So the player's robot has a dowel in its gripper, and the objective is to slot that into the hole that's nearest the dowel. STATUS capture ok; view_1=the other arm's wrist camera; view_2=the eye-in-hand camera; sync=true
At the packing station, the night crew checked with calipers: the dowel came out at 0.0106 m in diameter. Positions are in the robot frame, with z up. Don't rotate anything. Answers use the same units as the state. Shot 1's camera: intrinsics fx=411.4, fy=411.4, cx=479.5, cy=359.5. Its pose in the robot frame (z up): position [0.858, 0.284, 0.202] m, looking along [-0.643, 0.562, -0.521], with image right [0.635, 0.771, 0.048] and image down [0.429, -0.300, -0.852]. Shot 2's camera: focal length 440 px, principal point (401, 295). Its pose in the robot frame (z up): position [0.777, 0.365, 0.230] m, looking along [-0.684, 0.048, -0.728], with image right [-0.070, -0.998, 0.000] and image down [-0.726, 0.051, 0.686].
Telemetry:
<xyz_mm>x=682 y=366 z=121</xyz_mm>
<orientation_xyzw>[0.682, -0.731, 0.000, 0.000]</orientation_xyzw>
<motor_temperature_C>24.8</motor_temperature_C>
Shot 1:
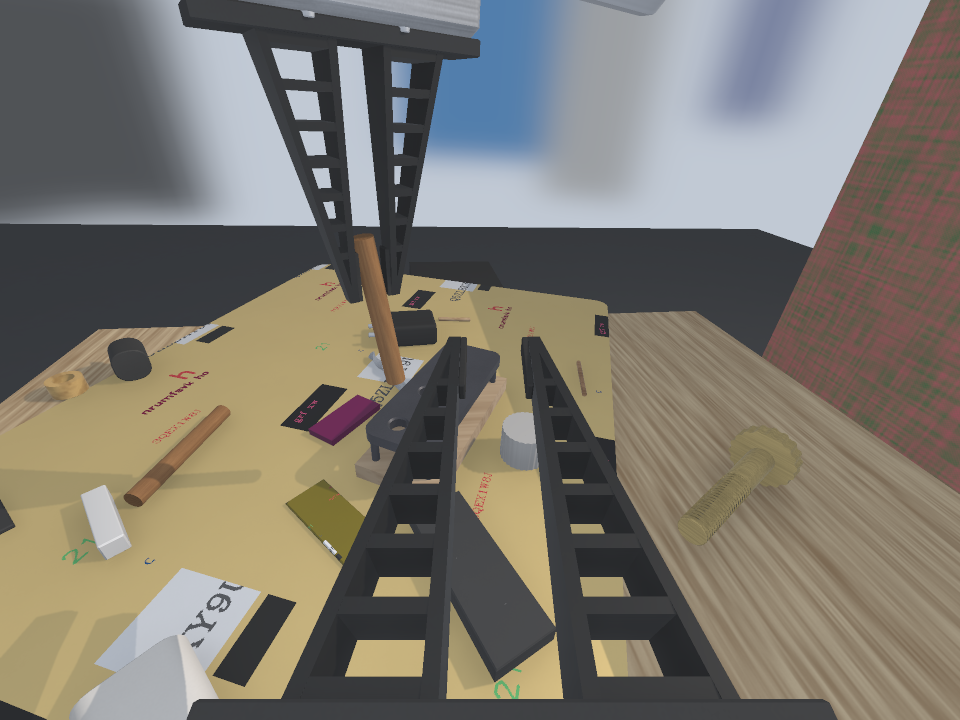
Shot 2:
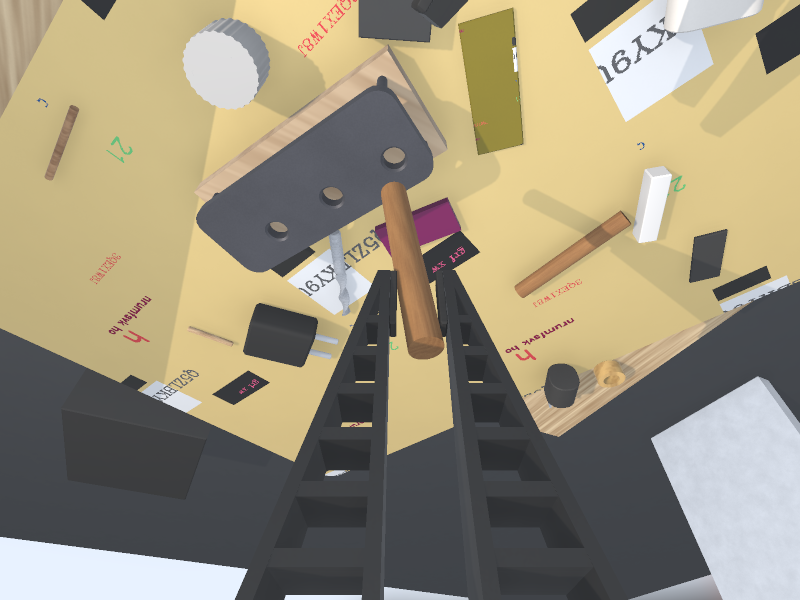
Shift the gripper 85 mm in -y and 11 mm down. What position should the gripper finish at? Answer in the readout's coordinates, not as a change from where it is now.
x=682 y=281 z=110
